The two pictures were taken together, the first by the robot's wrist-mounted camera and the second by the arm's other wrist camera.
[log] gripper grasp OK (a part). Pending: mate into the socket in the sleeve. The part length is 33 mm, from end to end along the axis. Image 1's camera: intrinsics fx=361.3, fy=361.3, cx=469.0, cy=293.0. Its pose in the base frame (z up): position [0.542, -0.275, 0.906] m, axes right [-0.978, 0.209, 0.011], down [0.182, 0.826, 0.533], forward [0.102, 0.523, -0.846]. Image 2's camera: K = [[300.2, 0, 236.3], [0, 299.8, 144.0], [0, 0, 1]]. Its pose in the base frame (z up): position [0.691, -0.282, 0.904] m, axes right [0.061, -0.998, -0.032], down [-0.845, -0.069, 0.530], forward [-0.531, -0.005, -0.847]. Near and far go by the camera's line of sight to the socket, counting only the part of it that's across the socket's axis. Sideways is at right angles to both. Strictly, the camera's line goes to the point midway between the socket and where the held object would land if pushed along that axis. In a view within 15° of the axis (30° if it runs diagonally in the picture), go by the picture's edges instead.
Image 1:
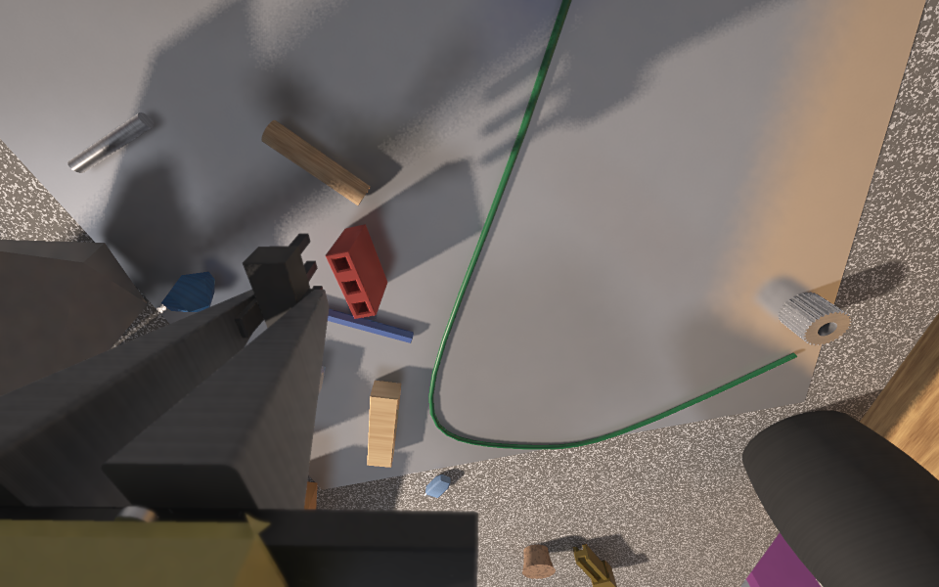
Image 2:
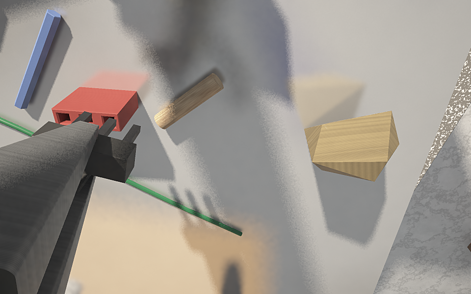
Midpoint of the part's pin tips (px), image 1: (312, 264)
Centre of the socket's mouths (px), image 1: (351, 287)
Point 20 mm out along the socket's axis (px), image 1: (338, 312)
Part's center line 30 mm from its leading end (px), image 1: (283, 307)
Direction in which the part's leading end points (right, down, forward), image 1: [-0.04, -0.55, 0.83]
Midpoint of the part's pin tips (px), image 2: (112, 121)
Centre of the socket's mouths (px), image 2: (86, 120)
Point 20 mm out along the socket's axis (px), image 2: (67, 139)
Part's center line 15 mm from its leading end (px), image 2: (99, 137)
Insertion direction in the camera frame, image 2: [0.03, -0.53, 0.85]
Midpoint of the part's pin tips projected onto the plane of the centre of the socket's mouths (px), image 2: (120, 112)
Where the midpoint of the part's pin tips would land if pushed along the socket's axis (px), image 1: (321, 253)

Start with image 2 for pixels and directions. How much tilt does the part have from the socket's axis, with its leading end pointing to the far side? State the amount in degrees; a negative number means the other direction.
-2

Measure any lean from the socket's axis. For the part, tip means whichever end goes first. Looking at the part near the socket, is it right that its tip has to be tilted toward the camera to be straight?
No

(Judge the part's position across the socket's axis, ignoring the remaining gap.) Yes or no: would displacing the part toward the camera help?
No

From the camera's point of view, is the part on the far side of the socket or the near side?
The near side

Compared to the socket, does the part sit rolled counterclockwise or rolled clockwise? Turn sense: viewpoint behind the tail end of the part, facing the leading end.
Clockwise

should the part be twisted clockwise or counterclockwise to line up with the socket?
counterclockwise

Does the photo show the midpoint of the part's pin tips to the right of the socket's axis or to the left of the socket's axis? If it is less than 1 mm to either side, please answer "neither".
Right

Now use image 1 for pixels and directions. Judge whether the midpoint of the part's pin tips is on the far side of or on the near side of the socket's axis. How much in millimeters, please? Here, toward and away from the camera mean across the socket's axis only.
Near side, 7.7 mm

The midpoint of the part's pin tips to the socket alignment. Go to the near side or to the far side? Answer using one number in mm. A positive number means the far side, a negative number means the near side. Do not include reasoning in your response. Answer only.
+7.7

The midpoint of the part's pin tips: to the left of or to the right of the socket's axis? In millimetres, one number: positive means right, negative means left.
-18.7
